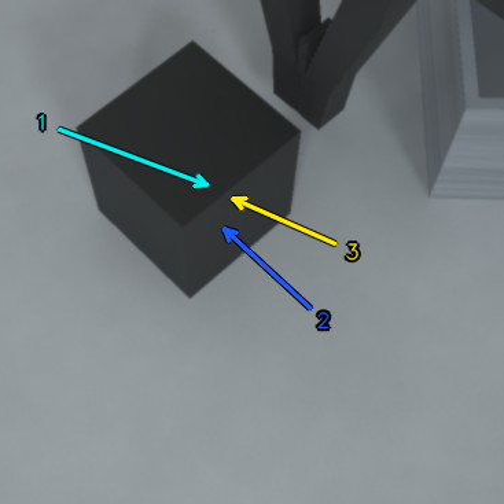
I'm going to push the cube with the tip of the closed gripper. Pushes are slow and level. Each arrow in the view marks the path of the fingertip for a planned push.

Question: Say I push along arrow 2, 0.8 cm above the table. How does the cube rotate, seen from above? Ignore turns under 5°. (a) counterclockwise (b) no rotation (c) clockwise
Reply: b
